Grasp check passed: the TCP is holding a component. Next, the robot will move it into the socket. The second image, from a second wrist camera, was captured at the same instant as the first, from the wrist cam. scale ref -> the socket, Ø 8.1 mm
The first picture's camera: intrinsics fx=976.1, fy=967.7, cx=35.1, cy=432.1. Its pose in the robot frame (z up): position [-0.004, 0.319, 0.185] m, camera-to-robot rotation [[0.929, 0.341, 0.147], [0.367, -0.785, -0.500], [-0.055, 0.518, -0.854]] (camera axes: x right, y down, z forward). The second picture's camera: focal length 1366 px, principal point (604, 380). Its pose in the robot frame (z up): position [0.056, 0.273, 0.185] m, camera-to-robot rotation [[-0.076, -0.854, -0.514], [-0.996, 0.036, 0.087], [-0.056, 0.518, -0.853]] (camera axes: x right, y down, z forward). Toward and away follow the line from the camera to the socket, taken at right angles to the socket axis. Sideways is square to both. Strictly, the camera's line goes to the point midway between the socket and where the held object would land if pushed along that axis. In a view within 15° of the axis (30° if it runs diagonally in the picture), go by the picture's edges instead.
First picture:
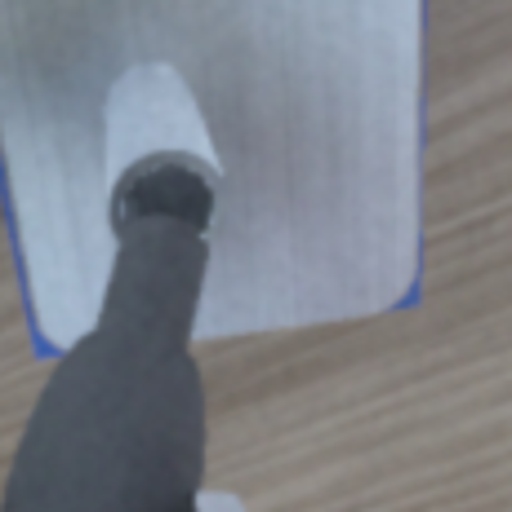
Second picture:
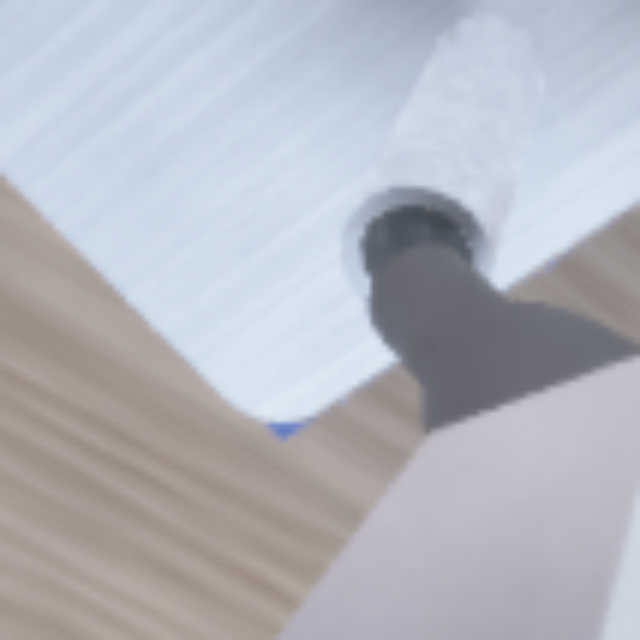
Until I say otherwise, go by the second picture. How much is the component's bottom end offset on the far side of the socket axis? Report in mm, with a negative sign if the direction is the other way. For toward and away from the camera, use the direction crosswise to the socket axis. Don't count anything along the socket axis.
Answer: -1
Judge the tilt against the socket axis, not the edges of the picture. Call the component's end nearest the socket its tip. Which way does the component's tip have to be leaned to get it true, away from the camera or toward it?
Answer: Toward
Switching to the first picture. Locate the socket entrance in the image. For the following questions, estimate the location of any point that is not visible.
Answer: (168, 209)
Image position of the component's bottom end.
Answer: (165, 244)
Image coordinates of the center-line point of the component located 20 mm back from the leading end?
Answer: (116, 438)
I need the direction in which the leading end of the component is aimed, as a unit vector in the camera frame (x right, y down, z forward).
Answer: [0.25, -0.85, 0.47]
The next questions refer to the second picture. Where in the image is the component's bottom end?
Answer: (421, 296)
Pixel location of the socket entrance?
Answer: (416, 258)
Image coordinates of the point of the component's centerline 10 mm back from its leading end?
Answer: (480, 359)
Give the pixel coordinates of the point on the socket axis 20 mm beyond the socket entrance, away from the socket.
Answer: (357, 409)
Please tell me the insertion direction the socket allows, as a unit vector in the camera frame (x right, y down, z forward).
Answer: [0.06, -0.52, 0.85]
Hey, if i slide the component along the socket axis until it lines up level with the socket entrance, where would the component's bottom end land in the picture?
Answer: (434, 258)
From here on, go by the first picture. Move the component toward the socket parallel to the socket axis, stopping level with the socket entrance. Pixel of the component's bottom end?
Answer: (161, 222)
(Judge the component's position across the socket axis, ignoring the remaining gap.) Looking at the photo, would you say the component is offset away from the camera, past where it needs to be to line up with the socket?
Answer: Yes
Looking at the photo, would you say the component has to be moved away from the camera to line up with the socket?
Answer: No
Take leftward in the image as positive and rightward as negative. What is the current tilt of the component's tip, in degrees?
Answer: -18°
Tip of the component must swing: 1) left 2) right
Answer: 1
